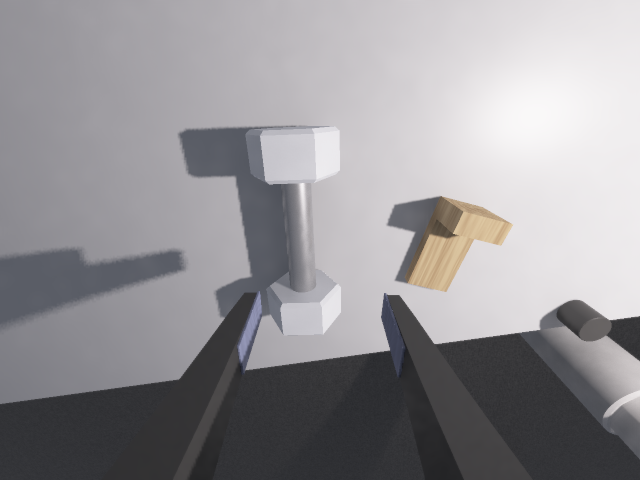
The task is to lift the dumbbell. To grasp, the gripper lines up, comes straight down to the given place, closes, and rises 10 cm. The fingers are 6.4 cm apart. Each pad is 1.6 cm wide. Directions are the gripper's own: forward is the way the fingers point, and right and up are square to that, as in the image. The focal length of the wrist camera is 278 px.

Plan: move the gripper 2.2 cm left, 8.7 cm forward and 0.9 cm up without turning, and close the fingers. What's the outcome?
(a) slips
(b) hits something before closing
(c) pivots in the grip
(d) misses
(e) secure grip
a
